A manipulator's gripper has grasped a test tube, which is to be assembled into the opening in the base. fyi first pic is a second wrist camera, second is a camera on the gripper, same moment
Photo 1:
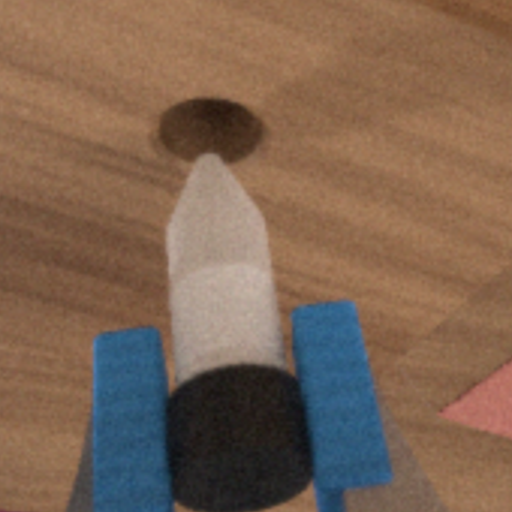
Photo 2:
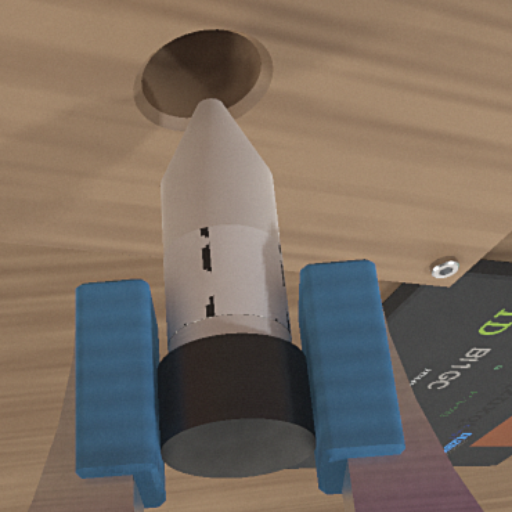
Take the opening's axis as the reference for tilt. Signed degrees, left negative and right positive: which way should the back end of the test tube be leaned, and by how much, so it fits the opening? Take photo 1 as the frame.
-8°

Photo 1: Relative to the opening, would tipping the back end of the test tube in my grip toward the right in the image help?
No
